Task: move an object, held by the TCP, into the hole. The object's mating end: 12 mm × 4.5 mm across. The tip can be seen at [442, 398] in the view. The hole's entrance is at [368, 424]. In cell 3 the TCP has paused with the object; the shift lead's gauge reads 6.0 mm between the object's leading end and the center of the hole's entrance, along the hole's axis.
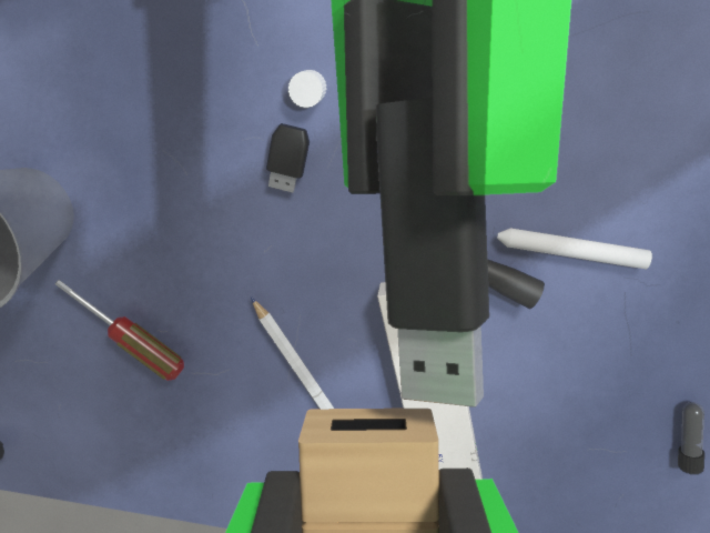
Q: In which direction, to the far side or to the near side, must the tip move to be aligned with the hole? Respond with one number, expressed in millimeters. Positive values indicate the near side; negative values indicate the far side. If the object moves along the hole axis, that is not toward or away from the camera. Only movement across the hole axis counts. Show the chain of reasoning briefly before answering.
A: Tip at [442, 398], hole at [368, 424]
Gap along the axis ≈ 6.0 mm
Pushed straight in, it lands at [442, 435]
Its miss has a component of 10.2 px to the near side
Scale that way ≈ 2.52 px/mm
Offset = 10.2 / 2.52 = 4.0 mm
Final answer: -4.0

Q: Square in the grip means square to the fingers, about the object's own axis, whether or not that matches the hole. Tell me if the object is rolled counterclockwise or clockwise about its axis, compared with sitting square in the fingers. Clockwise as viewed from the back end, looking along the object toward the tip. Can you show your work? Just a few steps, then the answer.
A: Across its tip, its midline runs from [406, 394] to [480, 402]
Square in the fingers, that would run from [417, 389] to [469, 409]
So it's rolled about 31° counterclockwise
Final answer: counterclockwise

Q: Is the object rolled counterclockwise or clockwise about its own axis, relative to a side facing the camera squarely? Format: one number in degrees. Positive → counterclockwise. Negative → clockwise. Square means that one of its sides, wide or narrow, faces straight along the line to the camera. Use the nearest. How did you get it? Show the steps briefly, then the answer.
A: Across its tip, its midline runs from [406, 394] to [480, 402]
Square to the camera, that would run from [403, 399] to [481, 397]
So it's rolled about 20° clockwise
Final answer: -20

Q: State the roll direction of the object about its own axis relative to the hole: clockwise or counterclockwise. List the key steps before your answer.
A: Across its tip, its midline runs from [406, 394] to [480, 402]
Matched to the hole, that would run from [403, 400] to [481, 396]
So it's rolled about 25° clockwise
Final answer: clockwise

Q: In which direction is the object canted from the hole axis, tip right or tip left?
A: right
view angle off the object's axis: 69°
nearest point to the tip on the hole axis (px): [368, 389]
